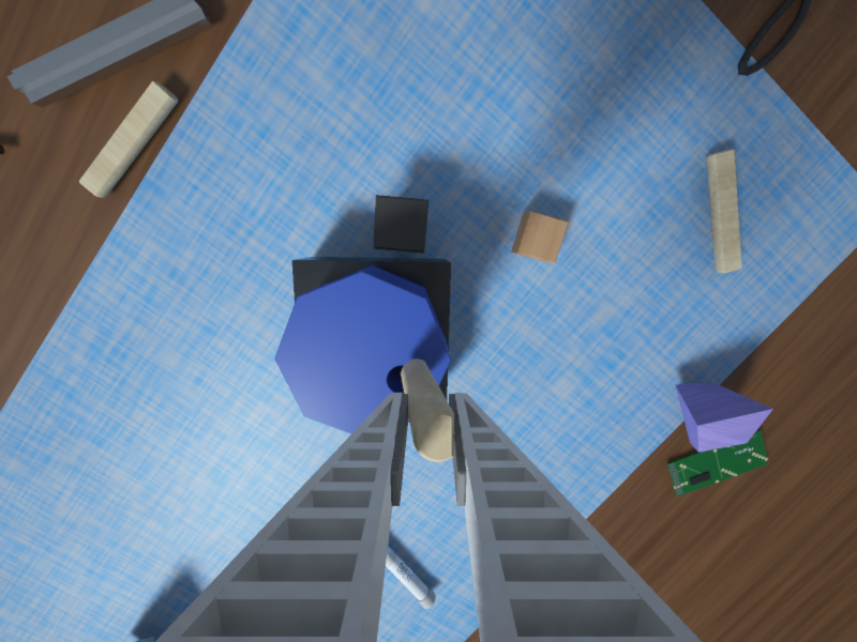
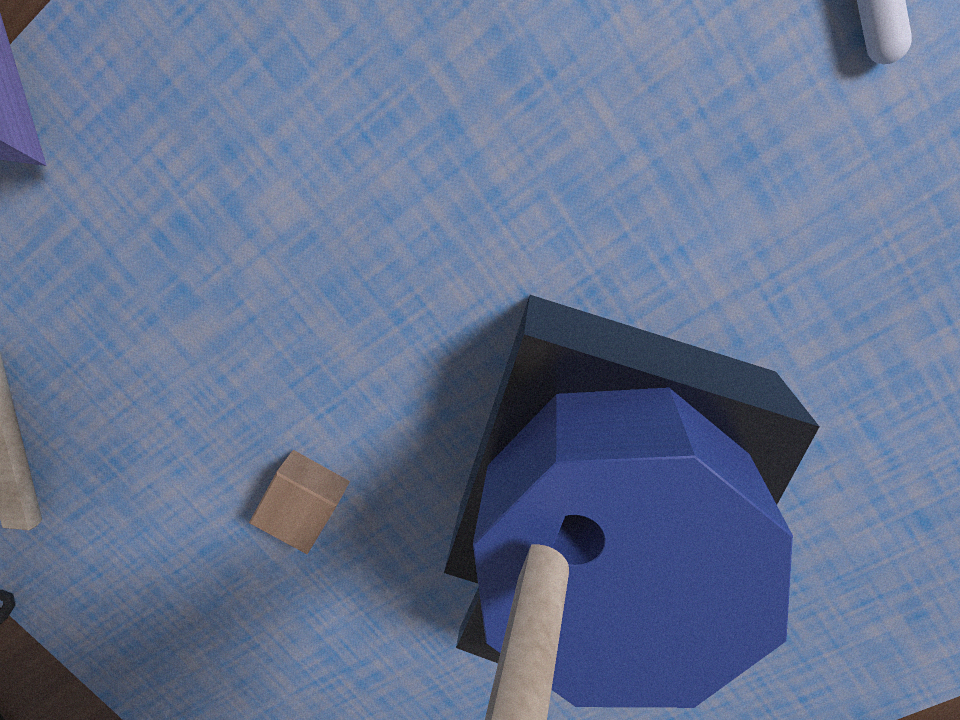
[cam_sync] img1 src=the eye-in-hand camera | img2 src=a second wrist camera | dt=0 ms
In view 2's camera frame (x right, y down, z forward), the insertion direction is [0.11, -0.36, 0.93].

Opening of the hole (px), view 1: [402, 379]
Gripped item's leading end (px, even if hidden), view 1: [416, 373]
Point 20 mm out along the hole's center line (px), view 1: [399, 401]
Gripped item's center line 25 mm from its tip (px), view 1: [422, 390]
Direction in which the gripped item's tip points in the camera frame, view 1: [-0.11, -0.07, 0.99]
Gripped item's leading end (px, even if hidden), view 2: [540, 563]
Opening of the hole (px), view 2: [574, 540]
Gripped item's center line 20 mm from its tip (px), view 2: [524, 646]
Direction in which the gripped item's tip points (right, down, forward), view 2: [0.22, -0.45, 0.86]
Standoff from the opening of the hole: 5 mm
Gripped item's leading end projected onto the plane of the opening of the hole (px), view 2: [541, 549]
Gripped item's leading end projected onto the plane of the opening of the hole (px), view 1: [416, 369]
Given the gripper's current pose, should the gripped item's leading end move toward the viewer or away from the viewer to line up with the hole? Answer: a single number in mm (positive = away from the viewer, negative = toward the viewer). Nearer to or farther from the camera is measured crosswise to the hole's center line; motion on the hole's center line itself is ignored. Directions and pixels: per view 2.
-2
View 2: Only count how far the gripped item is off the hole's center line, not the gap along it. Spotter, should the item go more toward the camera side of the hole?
Yes
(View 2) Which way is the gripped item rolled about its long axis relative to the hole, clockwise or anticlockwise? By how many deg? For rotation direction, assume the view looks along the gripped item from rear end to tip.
1.0° anticlockwise
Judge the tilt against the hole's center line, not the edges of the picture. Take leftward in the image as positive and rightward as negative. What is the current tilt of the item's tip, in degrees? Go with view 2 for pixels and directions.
-7.0°
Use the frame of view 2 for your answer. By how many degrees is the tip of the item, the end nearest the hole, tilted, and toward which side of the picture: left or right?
7.0° to the right
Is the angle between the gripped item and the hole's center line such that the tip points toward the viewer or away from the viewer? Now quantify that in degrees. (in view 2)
6.2° toward
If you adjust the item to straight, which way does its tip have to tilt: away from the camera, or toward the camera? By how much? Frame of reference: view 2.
Away from the camera, 6.2 degrees
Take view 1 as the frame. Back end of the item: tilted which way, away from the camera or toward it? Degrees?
Toward the camera, 8.3°
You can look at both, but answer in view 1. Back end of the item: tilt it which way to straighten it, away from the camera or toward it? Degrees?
Away from the camera, 8.3°
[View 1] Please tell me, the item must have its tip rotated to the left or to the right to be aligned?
To the right.
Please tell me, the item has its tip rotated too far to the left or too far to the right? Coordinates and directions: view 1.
Too far to the left.
